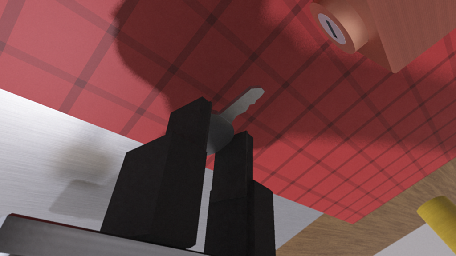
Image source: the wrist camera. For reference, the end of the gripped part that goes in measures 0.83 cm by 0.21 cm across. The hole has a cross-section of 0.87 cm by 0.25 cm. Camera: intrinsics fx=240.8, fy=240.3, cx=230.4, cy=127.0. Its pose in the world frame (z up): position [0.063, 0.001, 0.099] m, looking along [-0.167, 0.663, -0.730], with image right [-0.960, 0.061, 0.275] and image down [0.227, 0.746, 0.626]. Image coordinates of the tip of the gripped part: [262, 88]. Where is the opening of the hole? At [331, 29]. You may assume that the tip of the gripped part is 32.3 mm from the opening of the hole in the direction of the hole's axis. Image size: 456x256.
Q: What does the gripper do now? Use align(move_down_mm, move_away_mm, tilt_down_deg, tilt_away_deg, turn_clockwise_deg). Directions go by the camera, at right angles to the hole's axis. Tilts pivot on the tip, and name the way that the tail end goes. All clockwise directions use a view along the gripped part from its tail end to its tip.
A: align(0.7, -0.2, 3, -1, 0)
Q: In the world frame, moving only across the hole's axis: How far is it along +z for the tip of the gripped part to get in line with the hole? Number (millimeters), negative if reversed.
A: +1
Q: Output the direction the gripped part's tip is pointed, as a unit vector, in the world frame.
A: [-0.81, -0.58, 0.04]
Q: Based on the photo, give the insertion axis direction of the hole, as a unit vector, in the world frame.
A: [-0.79, -0.61, 0.00]
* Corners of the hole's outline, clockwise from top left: [324, 19], [328, 21], [337, 38], [333, 36]
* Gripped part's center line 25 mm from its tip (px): [216, 125]
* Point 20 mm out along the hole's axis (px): [287, 68]
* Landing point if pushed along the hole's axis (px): [330, 27]
